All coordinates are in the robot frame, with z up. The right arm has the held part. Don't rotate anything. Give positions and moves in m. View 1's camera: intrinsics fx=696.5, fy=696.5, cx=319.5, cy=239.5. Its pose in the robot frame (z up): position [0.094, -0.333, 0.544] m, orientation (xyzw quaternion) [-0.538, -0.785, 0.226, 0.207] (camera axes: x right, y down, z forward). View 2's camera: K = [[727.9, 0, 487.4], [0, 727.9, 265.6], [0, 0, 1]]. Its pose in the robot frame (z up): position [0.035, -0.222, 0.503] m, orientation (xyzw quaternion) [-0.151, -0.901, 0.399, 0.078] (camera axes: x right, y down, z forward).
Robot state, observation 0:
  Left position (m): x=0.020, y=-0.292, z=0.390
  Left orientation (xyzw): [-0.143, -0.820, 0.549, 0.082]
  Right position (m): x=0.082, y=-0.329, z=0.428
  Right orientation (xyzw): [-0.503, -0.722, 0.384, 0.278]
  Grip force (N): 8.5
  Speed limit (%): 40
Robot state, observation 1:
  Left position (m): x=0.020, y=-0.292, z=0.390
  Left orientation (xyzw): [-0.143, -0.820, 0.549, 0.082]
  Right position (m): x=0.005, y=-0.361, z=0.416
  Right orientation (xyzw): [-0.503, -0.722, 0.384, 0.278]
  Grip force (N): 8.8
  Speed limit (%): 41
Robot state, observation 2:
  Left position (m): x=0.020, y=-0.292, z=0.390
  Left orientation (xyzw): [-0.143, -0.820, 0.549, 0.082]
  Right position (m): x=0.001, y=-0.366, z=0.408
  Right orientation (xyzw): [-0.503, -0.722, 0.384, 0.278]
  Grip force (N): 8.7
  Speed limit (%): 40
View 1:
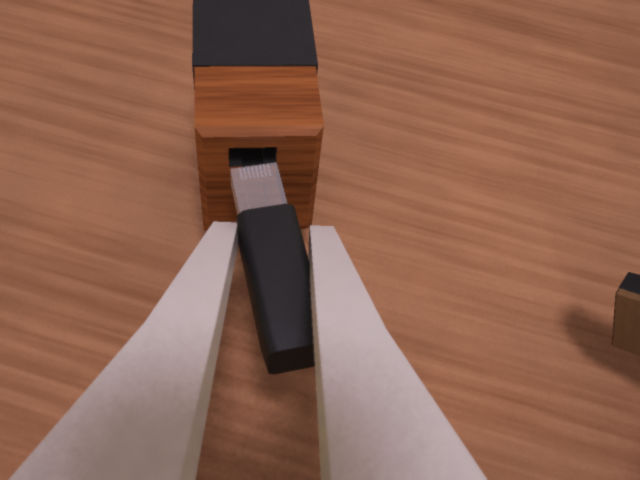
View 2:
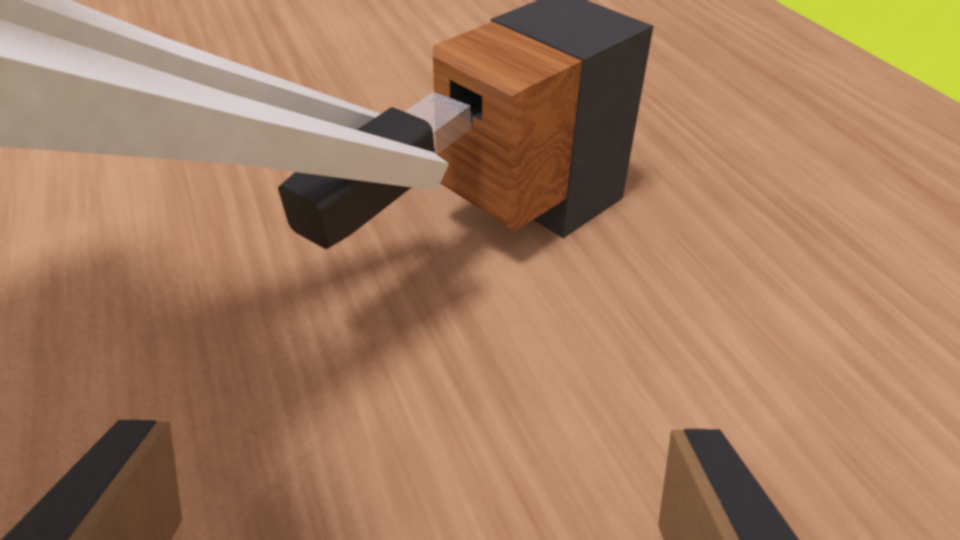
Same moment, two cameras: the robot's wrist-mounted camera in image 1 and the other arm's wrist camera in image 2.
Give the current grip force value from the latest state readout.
8.7 N

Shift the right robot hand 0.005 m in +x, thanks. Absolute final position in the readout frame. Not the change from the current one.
x=0.006, y=-0.366, z=0.408
